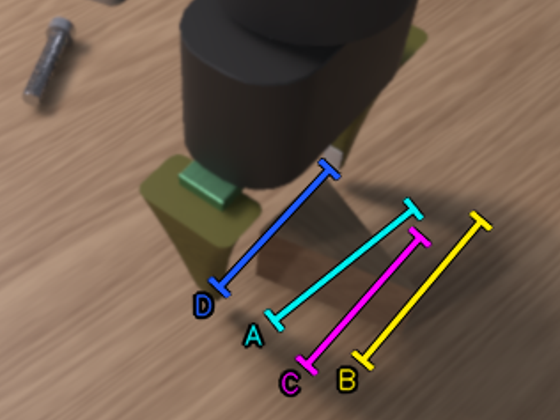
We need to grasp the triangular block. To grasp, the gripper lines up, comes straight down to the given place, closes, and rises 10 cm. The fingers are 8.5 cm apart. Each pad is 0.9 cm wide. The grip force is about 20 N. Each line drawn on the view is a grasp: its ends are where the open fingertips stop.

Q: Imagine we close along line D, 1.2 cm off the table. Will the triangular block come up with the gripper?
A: No
